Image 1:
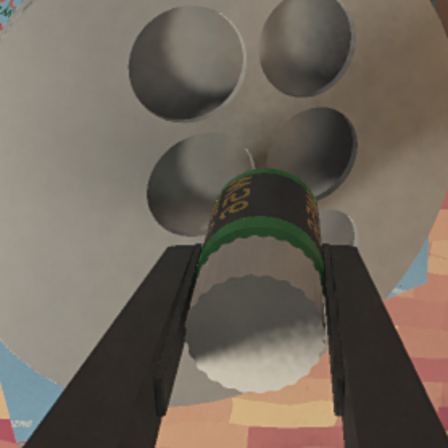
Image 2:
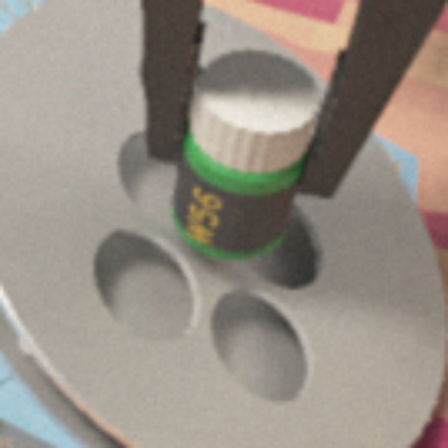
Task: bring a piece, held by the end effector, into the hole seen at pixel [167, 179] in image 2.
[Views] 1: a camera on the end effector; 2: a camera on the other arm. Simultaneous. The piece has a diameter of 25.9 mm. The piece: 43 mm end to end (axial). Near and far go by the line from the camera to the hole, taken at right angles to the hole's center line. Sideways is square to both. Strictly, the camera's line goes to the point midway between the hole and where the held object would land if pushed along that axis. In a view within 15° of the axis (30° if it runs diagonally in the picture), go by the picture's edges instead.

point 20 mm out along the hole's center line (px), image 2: [216, 137]
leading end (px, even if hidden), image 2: [226, 220]
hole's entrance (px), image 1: [203, 185]
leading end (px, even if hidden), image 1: [266, 212]

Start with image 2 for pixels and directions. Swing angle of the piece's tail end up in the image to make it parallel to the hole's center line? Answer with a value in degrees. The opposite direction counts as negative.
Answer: -24

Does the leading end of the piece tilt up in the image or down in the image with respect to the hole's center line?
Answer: down
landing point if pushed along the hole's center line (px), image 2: [211, 232]
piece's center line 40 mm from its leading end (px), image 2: [256, 98]
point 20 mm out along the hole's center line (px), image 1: [232, 225]

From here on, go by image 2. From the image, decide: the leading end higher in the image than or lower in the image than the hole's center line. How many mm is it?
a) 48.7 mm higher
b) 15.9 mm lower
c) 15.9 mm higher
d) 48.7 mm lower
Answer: b

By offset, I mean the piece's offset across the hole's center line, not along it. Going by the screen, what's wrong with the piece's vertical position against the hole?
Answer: It's low
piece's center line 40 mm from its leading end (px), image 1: [256, 325]
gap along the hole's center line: 6.2 mm

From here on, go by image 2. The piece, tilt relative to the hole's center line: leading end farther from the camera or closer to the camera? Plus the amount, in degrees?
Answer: farther, 11°
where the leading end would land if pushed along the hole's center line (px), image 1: [256, 201]

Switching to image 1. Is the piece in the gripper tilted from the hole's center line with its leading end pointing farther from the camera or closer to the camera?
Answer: farther

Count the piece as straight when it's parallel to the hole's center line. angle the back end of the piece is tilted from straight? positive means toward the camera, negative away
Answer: +15°
